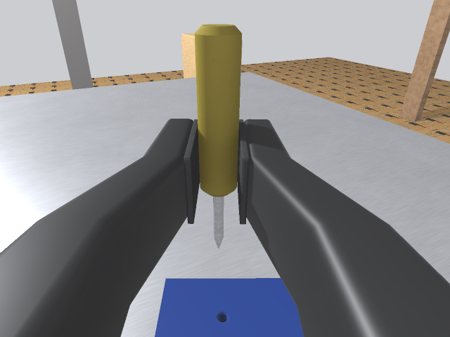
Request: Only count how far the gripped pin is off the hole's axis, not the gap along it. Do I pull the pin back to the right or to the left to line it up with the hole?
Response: right
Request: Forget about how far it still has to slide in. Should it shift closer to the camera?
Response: Yes
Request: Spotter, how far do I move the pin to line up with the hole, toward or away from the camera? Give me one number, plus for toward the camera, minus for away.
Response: +3.7 mm
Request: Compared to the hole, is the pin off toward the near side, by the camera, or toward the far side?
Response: Toward the far side, 3.7 mm.
